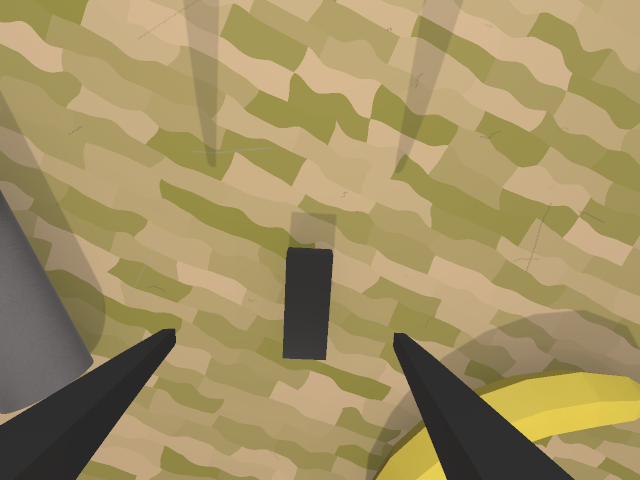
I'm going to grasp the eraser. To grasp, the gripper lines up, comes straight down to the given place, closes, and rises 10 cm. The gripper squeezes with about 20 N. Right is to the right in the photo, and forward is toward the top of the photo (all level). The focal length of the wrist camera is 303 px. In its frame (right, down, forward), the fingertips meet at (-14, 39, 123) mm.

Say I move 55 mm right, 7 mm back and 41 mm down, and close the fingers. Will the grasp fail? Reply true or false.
true
